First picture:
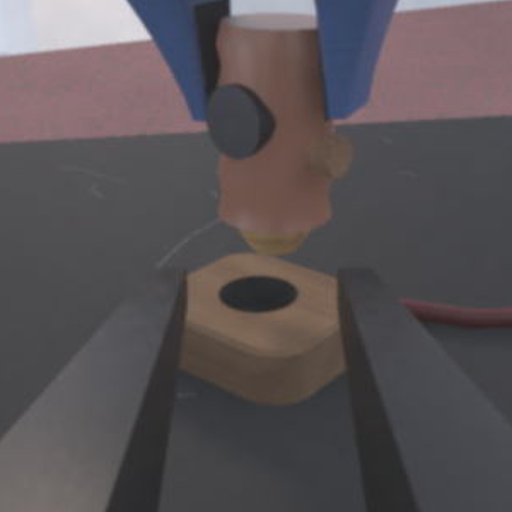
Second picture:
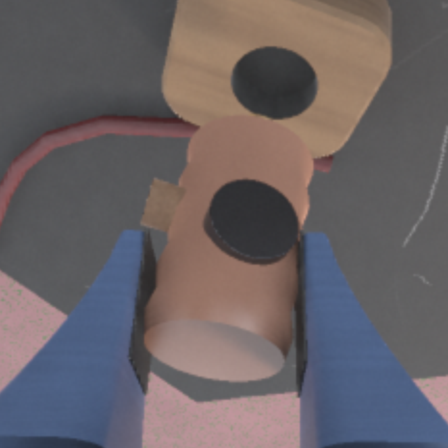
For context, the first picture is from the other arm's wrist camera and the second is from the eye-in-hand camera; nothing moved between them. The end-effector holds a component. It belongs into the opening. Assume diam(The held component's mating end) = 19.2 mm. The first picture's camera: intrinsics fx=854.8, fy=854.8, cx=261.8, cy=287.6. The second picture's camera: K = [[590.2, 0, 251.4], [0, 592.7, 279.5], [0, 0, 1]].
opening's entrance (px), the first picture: (258, 293)
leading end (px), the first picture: (274, 246)
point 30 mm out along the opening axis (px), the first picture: (256, 186)
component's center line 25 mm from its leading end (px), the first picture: (275, 152)
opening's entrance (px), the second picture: (274, 85)
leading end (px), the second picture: (255, 133)
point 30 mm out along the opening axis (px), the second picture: (258, 177)
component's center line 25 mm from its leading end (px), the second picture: (239, 218)
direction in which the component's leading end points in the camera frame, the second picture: [0.14, -0.85, 0.51]
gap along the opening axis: 12.4 mm
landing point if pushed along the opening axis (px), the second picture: (262, 98)
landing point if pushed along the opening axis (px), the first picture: (274, 288)
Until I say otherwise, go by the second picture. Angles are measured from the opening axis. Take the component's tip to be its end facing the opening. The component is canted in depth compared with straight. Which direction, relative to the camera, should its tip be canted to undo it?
Away from the camera
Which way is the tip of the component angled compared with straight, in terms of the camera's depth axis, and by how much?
Toward the camera, 2°
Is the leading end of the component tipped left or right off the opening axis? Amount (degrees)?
0°
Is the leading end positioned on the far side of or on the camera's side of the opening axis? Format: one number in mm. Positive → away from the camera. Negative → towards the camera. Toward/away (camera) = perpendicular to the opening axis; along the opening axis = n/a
4.5
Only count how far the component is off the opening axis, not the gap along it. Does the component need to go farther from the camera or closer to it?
Closer to the camera, by 4.5 mm.
